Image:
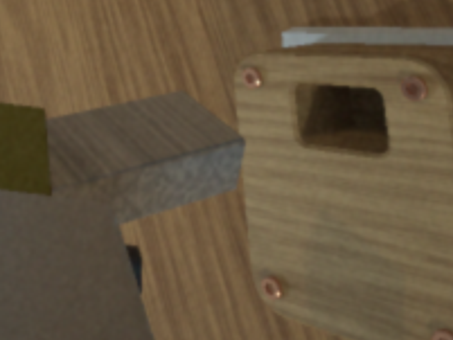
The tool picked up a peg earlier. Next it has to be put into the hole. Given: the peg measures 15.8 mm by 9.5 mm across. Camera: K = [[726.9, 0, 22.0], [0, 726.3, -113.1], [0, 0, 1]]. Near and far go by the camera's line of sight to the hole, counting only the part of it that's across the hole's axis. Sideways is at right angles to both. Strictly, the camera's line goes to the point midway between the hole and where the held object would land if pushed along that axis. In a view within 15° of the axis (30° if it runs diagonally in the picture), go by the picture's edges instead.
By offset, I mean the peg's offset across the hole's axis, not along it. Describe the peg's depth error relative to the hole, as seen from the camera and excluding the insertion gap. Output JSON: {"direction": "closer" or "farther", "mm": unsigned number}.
{"direction": "farther", "mm": 2.9}

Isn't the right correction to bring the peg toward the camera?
Yes

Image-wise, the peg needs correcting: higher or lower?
Lower

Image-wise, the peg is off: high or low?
High

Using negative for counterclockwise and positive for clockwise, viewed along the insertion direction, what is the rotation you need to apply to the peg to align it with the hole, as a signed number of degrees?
-24.3°

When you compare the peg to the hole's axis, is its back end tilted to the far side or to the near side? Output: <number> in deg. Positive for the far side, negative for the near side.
10.4

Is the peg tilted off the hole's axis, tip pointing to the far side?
No
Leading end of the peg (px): (206, 137)
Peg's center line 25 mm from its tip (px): (78, 170)
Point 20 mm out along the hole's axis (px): (275, 133)
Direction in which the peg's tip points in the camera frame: [0.88, -0.03, 0.47]
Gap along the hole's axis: 34.4 mm
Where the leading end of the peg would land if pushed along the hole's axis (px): (320, 109)
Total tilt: 10.4 degrees
